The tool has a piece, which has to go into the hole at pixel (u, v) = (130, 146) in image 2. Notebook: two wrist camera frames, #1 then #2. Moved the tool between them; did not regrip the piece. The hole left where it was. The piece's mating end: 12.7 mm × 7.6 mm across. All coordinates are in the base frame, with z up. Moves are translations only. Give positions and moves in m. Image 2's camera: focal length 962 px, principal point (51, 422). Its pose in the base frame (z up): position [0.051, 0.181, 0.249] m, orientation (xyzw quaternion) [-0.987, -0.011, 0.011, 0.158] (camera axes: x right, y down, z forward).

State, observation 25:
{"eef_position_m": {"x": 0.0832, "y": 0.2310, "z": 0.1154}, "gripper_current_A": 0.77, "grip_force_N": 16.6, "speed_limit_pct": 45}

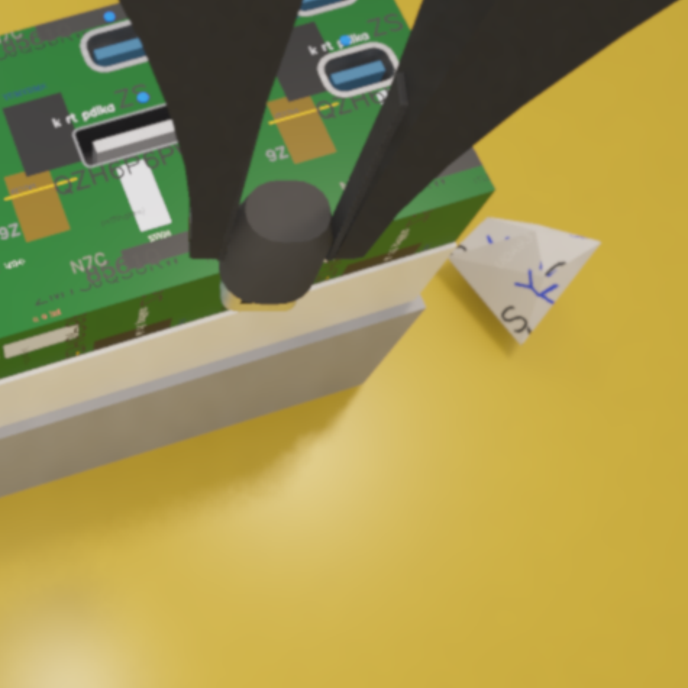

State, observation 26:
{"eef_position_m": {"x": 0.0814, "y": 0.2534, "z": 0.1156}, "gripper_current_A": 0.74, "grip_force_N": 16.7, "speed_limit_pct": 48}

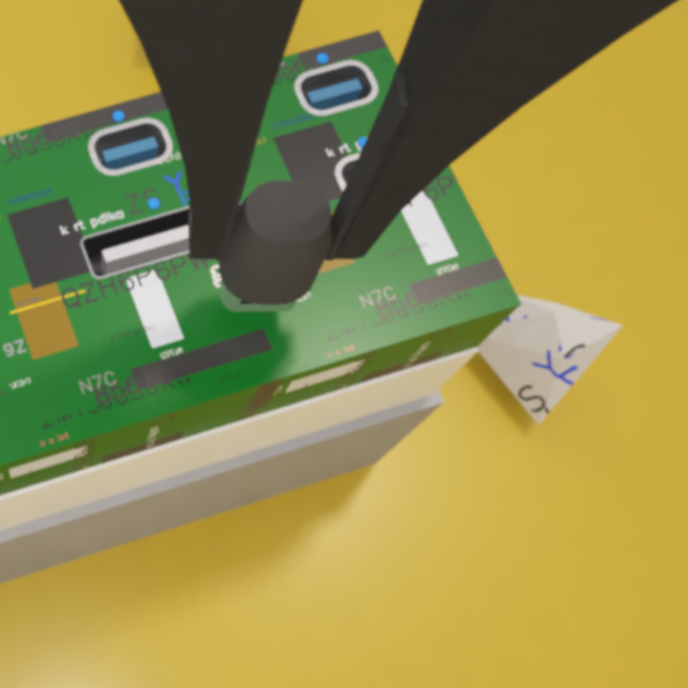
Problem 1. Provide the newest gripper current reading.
0.74 A
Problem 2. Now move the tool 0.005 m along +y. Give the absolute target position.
{"x": 0.0814, "y": 0.2584, "z": 0.1156}
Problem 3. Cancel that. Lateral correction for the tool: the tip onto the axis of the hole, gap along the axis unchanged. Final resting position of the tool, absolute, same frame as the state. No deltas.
{"x": 0.0603, "y": 0.2857, "z": 0.1156}
